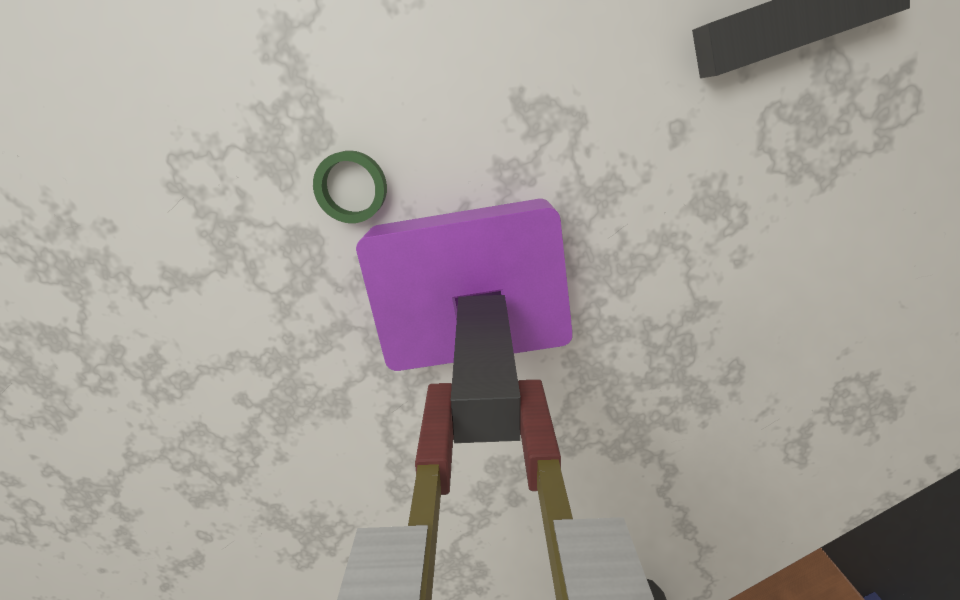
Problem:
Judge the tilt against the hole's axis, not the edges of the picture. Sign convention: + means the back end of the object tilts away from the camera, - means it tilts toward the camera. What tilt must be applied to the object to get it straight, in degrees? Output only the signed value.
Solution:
-3
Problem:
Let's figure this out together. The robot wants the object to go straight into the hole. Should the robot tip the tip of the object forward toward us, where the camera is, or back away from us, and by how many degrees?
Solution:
Back away from us, 3 degrees.
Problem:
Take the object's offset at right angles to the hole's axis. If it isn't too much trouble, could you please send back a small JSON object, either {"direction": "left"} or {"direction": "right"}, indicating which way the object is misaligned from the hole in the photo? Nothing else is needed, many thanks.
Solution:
{"direction": "right"}
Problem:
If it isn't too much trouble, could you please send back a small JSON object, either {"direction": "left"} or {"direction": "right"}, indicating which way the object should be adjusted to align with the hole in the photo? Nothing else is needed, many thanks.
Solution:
{"direction": "left"}
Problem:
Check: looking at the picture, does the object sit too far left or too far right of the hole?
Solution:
Too far right
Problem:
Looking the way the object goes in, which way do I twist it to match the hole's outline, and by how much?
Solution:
Counterclockwise, 7°
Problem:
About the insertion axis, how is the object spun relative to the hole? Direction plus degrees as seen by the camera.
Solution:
CW 7°
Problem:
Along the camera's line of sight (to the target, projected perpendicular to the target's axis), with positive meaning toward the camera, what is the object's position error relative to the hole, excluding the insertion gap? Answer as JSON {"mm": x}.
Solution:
{"mm": 3.8}
